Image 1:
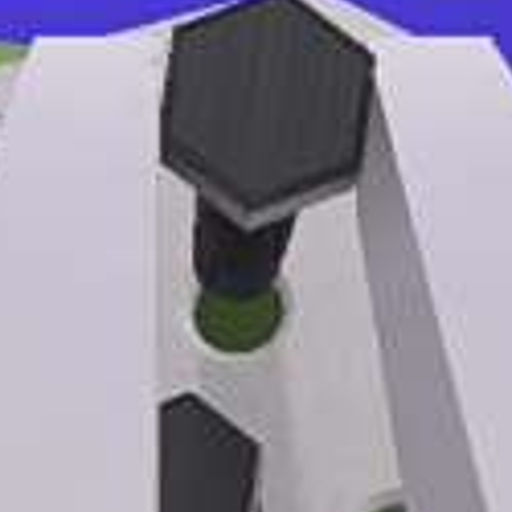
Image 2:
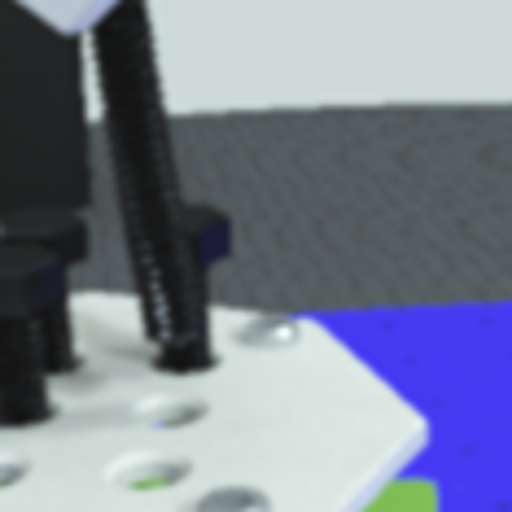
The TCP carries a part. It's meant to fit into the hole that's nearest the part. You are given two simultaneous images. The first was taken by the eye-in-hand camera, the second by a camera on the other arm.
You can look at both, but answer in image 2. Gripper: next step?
Swing the part's back end 7 degrees to the right and 7 degrees further from the camera, pivoting on its bottom. Move the part 0.9 mm to the left and 0.8 mm further from the camera. Then slide it straight in.
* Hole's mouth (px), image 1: (236, 305)
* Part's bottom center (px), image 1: (236, 259)
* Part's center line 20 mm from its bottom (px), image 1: (247, 199)
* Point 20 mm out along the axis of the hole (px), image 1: (207, 220)
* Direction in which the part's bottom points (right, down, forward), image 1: [0.00, 0.24, 0.97]
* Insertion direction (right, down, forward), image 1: [0.12, 0.35, 0.93]
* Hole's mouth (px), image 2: (169, 410)
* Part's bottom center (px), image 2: (173, 331)
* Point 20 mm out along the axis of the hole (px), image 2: (158, 214)
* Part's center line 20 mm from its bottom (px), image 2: (138, 136)
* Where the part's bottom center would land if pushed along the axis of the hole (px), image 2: (178, 413)
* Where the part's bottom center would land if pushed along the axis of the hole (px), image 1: (247, 293)
